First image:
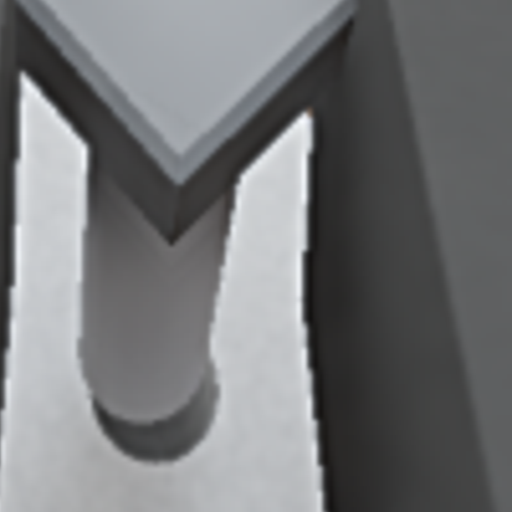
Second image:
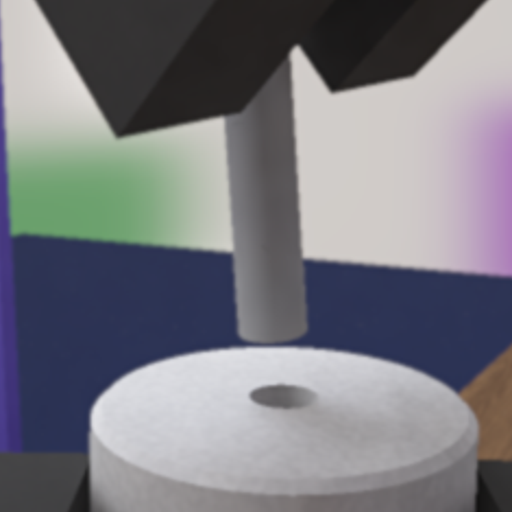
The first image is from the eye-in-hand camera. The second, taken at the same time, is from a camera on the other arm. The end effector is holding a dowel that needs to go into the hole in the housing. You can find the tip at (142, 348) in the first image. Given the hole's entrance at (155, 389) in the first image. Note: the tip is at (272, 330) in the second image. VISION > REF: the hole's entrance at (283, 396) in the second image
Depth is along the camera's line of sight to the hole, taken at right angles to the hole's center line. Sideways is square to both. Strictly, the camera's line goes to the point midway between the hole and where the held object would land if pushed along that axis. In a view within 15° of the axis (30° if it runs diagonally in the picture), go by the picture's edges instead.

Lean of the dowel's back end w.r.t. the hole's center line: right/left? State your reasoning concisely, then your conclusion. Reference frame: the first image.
Tip at (142, 348)
30 mm back along its center line: (169, 113)
If it were straight, that would be at (268, 122)
The difference has a component of 90.2 px left
At about 27.7 px/mm, that's 90.2 / 27.7 = 3.3 mm
Its back end leans asin(3.3 / 30) = 6° that way, so its tip points right
Answer: left
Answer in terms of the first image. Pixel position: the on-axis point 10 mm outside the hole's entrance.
(190, 329)
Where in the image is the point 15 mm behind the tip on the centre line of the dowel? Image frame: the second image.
(262, 164)
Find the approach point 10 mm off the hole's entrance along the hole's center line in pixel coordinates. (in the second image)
(287, 287)
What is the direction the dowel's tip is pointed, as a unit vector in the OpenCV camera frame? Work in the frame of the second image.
[0.06, 0.98, 0.17]
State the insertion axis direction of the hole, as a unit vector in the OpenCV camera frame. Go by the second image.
[-0.03, 1.00, 0.09]
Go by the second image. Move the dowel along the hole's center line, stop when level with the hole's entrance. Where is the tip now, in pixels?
(271, 400)
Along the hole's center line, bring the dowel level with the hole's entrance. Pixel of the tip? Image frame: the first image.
(122, 385)
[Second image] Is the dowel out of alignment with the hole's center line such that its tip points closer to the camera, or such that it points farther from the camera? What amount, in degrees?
farther, 5°
